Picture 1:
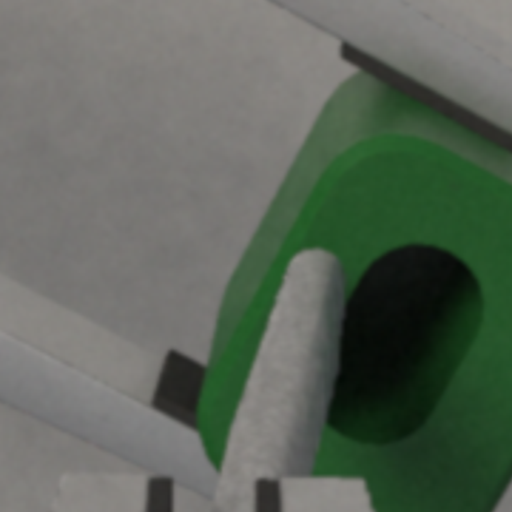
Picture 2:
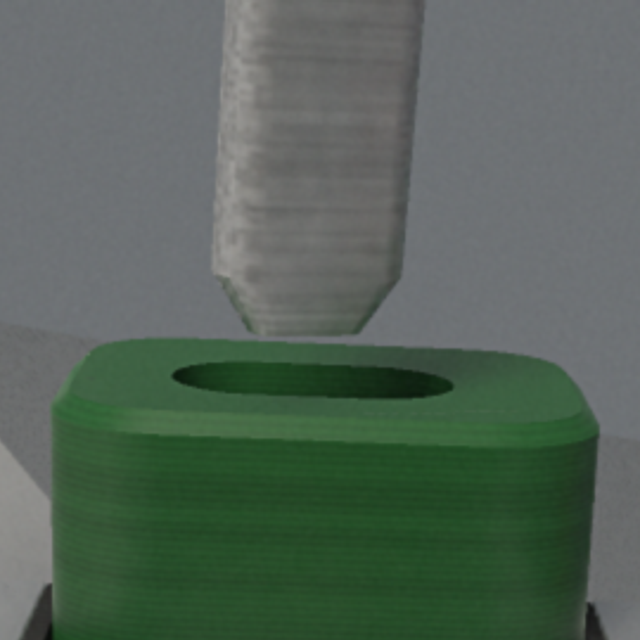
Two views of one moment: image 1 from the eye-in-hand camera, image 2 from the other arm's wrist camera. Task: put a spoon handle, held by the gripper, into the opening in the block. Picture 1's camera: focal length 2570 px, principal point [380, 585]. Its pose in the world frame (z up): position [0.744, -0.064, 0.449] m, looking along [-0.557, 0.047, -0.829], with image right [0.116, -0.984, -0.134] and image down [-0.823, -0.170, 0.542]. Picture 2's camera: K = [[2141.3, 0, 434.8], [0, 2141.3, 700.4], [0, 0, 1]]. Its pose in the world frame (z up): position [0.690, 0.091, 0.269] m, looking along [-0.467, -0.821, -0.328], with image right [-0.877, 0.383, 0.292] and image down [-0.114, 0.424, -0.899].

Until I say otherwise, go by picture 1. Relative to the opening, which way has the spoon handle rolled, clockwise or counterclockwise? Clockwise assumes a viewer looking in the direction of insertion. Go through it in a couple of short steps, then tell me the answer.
Across its leading end, its midline runs from [299, 307] to [333, 311]
Matched to the opening, that would run from [301, 301] to [331, 317]
So it's rolled about 24° counterclockwise
Answer: Counterclockwise

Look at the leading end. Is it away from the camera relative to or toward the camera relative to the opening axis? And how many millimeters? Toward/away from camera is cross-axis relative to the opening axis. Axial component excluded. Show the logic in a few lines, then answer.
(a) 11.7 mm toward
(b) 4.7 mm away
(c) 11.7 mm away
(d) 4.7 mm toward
Picture 1: leading end at [316, 309], opening at [396, 345]
Picture 2: leading end at [304, 330], opening at [313, 379]
Let g be the gap along the axis, d the offset away from picture 1's camera, and s the offset to the right in picture 1
s ≈ -7.5 mm
In picture 1 it looks -3.5 mm out along the axis: 0.27 g + 0.96 d + 0.05 s = -3.5
In picture 2 it looks 3.3 mm out along the axis: 0.98 g + 0.09 d + 0.17 s = 3.3
Solving: g = 5.1 mm, d = -4.7 mm
Answer: d

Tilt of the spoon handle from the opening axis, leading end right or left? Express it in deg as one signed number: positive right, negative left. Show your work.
Leading end at [316, 309]
30 mm back along its center line: [285, 412]
If it were straight, that would be at [308, 407]
The difference has a component of 22.9 px left
At about 12.42 px/mm, that's 22.9 / 12.42 = 1.8 mm
Its back end leans asin(1.8 / 30) = 3° that way, so its leading end points right
Answer: 3

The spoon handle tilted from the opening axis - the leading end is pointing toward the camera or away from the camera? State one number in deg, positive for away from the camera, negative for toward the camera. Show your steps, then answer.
Leading end at [316, 309]
30 mm back along its center line: [285, 412]
If it were straight, that would be at [308, 407]
The difference has a component of 5.7 px away from the camera
At about 11.88 px/mm, that's 5.7 / 11.88 = 0.5 mm
Its back end leans asin(0.5 / 30) = 1° that way, so its leading end points toward the camera
Answer: -1
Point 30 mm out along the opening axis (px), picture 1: [399, 445]
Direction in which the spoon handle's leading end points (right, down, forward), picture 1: [0.06, -0.38, 0.92]
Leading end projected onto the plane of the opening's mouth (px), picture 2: [302, 404]
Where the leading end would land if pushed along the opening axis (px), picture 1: [317, 295]

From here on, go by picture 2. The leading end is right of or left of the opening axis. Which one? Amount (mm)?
Left, 0.8 mm
